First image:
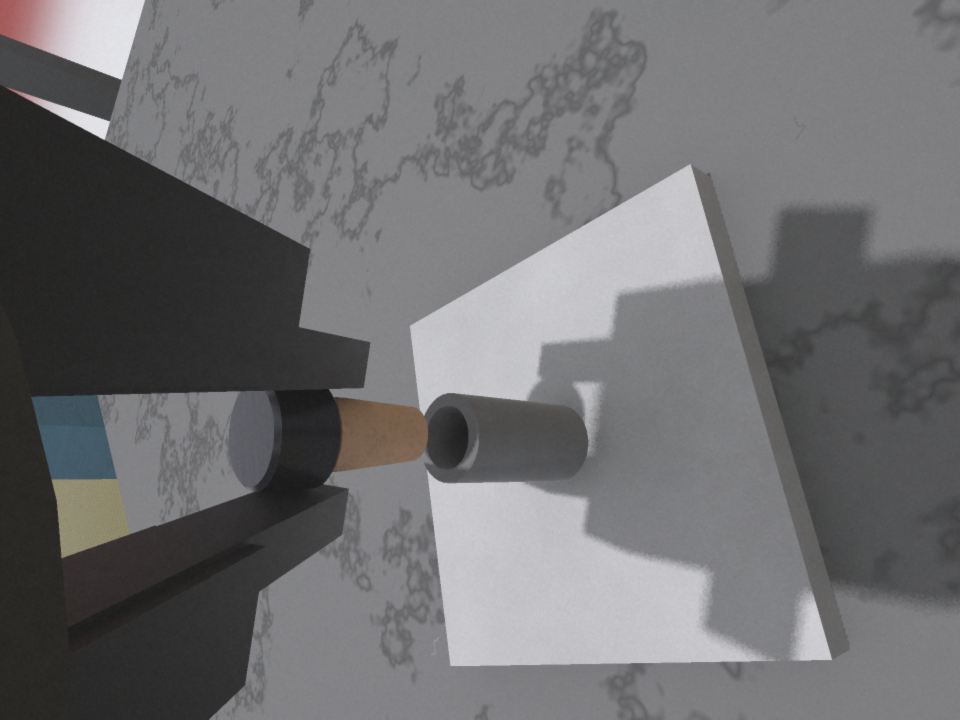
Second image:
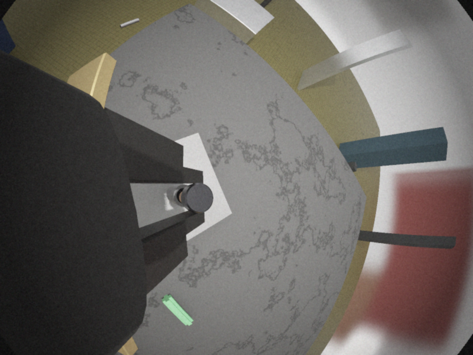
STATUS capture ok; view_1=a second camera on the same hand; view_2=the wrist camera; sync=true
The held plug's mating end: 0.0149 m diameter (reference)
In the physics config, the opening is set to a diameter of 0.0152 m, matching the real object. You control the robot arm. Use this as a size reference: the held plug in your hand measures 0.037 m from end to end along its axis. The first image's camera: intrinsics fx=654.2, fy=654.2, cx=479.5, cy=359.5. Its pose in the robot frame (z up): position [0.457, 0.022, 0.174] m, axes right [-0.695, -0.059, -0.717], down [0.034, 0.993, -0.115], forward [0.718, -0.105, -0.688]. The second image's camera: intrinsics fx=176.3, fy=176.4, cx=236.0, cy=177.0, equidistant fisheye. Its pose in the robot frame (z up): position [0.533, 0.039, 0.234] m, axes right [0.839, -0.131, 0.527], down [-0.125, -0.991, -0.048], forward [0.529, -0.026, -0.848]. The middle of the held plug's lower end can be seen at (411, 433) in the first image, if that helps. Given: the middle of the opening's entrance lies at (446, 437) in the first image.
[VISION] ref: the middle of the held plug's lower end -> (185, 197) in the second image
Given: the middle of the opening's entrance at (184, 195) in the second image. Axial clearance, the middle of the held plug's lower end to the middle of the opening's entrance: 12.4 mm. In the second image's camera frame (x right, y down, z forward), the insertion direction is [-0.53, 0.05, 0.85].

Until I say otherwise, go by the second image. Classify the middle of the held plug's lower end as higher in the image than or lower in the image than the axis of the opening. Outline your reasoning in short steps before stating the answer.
Leading end at (185, 197), opening at (184, 195)
Gap along the axis ≈ 12.4 mm
Pushed straight in, it lands at (182, 196)
Its miss has a component of 0.9 px toward the bottom of the picture
Scale that way ≈ 1.06 px/mm
Offset = 0.9 / 1.06 = 0.8 mm
So: Lower
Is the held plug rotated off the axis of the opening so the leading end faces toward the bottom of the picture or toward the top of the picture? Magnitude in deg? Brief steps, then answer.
Leading end at (185, 197)
30 mm back along its center line: (196, 197)
If it were straight, that would be at (196, 199)
The difference has a component of 1.8 px toward the top of the picture
At about 1.39 px/mm, that's 1.8 / 1.39 = 1.3 mm
Its tail end leans asin(1.3 / 30) = 2° that way, so its leading end points toward the bottom of the picture
So: Down, 2°
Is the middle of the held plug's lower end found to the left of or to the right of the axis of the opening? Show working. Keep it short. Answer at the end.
Leading end at (185, 197), opening at (184, 195)
Gap along the axis ≈ 12.4 mm
Pushed straight in, it lands at (182, 196)
Its miss has a component of 2.0 px left
Scale that way ≈ 1.01 px/mm
Offset = 2.0 / 1.01 = 2.0 mm
So: Left
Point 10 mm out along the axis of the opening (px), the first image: (413, 436)
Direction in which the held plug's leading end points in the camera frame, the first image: [0.72, 0.07, 0.69]
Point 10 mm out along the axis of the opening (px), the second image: (187, 196)
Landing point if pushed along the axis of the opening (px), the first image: (452, 435)
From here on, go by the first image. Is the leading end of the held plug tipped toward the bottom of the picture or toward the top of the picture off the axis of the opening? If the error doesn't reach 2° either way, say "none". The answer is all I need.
Up
